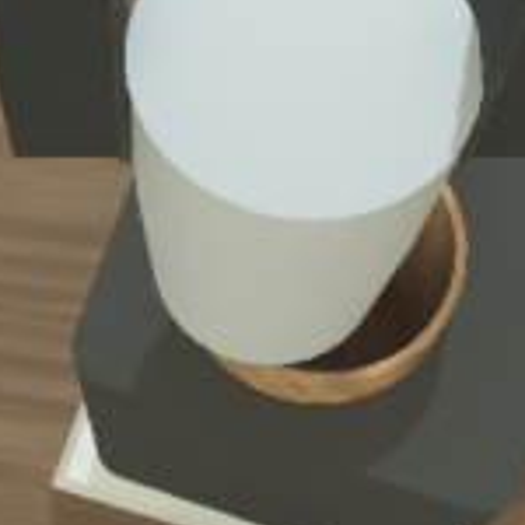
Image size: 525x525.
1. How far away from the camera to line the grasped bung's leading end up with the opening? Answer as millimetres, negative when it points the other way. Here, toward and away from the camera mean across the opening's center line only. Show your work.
Leading end at (266, 260), opening at (323, 246)
Gap along the axis ≈ 3.9 mm
Pushed straight in, it lands at (264, 272)
Its miss has a component of 37.1 px towards the camera
Scale that way ≈ 7.81 px/mm
Offset = 37.1 / 7.81 = 4.8 mm
Answer: 4.8
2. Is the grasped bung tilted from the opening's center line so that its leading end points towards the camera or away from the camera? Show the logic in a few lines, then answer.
Leading end at (266, 260)
30 mm back along its center line: (293, 118)
If it were straight, that would be at (283, 147)
The difference has a component of 30.7 px away from the camera
At about 9.49 px/mm, that's 30.7 / 9.49 = 3.2 mm
Its rear end leans asin(3.2 / 30) = 6° that way, so its leading end points towards the camera
Answer: towards
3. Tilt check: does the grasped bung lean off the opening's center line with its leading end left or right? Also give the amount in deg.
left, 1°
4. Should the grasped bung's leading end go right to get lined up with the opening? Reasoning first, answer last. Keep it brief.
Leading end at (266, 260), opening at (323, 246)
Gap along the axis ≈ 3.9 mm
Pushed straight in, it lands at (264, 272)
Its miss has a component of 52.9 px left
Scale that way ≈ 8.26 px/mm
Offset = 52.9 / 8.26 = 6.4 mm
Answer: yes
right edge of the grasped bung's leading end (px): (377, 282)
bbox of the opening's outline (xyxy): [192, 123, 455, 373]
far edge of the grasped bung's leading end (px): (286, 162)
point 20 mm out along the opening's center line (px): (341, 176)
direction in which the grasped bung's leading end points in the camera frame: [-0.03, 0.29, 0.96]
